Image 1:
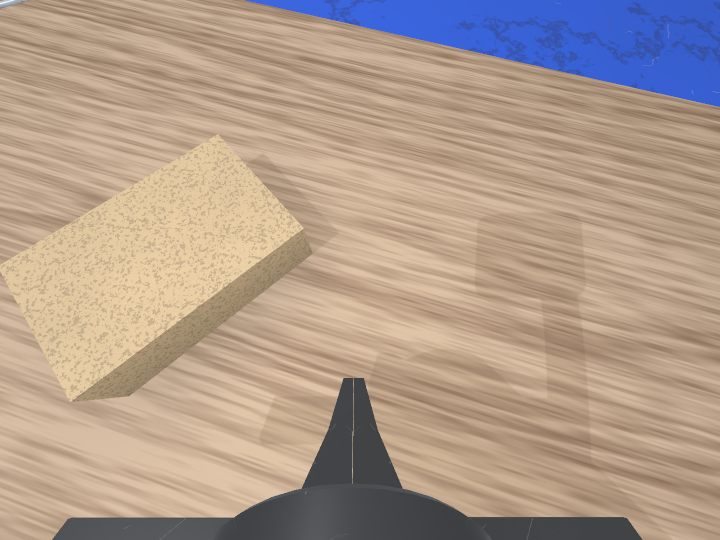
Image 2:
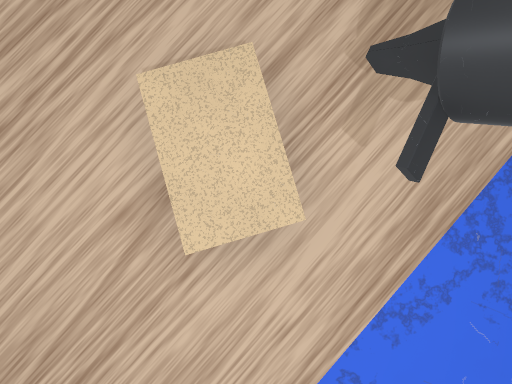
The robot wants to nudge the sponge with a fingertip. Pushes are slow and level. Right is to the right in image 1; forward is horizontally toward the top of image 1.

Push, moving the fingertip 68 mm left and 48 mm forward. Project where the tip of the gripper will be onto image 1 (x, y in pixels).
[197, 272]

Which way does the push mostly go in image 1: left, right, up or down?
left

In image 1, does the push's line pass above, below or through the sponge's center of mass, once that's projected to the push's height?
Through it

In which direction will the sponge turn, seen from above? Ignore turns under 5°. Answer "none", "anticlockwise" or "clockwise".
none

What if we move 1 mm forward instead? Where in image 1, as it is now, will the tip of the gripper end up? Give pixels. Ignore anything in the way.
[353, 388]

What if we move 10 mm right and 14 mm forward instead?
[380, 354]
